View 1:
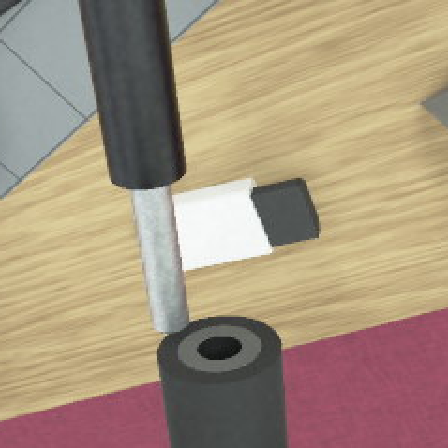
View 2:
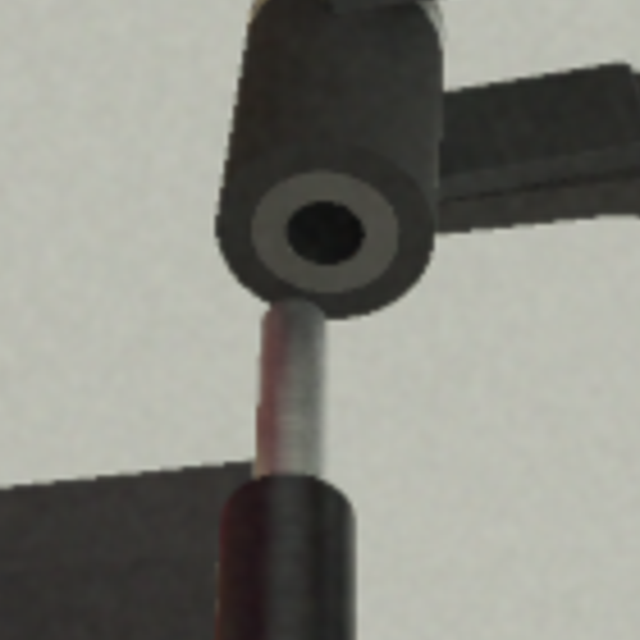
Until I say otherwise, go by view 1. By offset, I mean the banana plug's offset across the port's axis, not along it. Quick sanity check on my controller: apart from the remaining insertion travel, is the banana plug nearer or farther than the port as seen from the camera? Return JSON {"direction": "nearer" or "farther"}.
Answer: {"direction": "farther"}

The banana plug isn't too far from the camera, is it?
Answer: Yes, it is.

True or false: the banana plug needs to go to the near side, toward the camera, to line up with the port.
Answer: True

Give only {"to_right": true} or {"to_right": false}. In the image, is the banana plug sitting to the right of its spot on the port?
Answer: {"to_right": false}

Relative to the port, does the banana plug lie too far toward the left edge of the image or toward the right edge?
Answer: It lies too far toward the left edge.

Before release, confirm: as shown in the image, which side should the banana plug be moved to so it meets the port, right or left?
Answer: Right

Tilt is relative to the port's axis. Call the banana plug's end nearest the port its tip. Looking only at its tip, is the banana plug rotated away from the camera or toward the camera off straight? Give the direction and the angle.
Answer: Away from the camera, 3°
